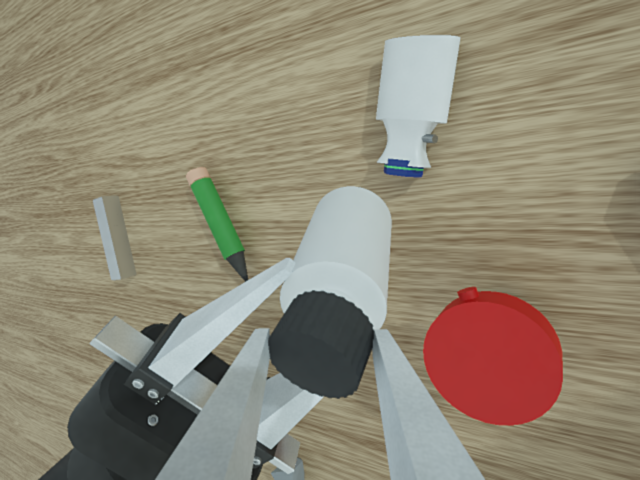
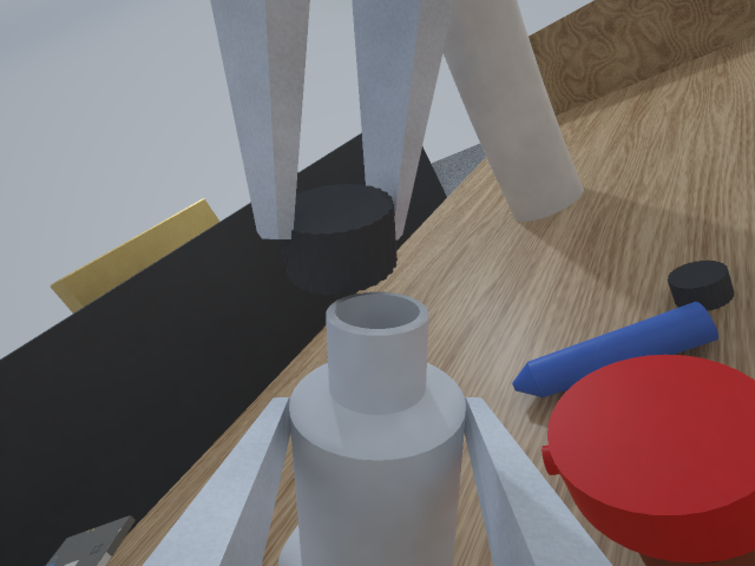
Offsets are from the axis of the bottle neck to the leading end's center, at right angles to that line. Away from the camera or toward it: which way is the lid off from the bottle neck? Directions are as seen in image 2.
away

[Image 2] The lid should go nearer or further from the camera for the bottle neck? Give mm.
Nearer, 16 mm.

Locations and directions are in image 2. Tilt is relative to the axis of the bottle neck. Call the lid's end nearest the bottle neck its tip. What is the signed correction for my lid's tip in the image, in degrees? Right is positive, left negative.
-5°

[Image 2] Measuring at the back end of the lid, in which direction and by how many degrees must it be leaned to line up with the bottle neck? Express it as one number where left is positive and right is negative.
-5°

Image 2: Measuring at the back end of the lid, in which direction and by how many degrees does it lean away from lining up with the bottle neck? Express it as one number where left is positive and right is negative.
+5°

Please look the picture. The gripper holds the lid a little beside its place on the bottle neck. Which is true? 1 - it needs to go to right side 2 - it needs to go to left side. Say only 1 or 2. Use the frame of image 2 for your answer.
1

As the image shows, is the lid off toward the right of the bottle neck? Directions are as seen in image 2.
No

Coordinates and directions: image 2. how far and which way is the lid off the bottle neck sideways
8 mm left

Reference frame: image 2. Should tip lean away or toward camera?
toward

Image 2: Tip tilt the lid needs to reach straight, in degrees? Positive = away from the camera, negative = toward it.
-13°

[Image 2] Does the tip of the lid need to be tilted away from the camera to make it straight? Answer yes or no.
no
